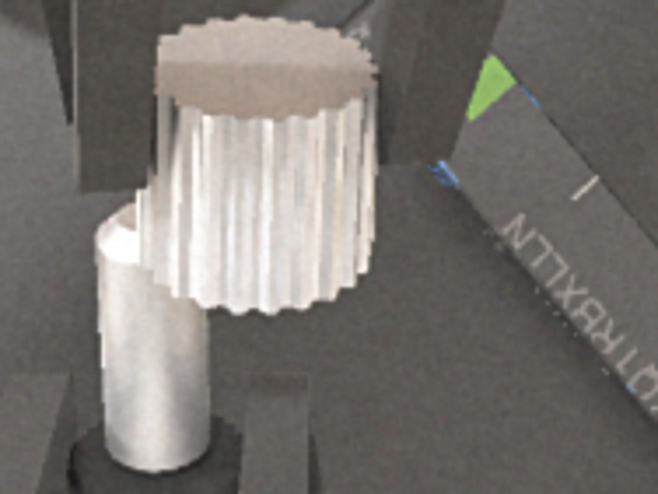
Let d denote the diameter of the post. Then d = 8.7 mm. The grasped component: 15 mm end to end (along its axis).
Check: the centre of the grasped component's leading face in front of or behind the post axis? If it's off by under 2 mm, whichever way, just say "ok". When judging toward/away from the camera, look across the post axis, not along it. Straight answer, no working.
In front

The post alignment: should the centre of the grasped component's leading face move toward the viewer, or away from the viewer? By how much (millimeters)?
Away, 9.2 mm

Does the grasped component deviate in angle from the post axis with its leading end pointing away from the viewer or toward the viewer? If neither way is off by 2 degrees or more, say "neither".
neither

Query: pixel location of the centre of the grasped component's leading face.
(254, 250)

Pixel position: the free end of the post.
(149, 217)

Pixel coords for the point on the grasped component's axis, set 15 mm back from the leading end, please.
(260, 72)

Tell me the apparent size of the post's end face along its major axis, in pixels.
68 px

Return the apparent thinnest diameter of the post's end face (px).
34 px

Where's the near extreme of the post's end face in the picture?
(149, 234)

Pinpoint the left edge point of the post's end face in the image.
(115, 218)

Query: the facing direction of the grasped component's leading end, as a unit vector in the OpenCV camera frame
[-0.05, 0.92, 0.39]

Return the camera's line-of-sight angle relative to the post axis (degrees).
60 degrees

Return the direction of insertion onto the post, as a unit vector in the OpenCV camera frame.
[-0.01, 0.92, 0.40]

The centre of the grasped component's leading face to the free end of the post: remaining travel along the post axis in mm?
2.1 mm

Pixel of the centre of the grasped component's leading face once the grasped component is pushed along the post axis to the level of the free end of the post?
(255, 274)
